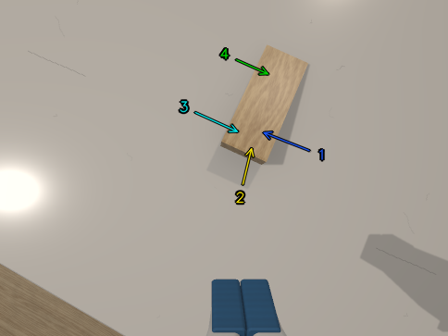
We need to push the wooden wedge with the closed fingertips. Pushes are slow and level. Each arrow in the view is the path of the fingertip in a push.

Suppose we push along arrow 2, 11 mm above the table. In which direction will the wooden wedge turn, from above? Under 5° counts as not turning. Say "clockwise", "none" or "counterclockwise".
none

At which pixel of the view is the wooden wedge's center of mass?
(259, 115)

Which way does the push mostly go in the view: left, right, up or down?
up
